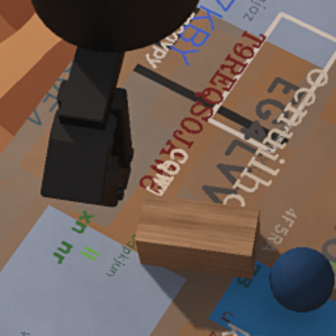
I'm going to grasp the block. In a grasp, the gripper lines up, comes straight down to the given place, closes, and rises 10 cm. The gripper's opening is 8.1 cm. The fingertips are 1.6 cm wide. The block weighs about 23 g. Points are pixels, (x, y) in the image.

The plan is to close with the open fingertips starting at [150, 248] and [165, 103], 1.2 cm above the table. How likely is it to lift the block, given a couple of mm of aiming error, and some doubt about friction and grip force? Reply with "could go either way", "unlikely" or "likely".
unlikely
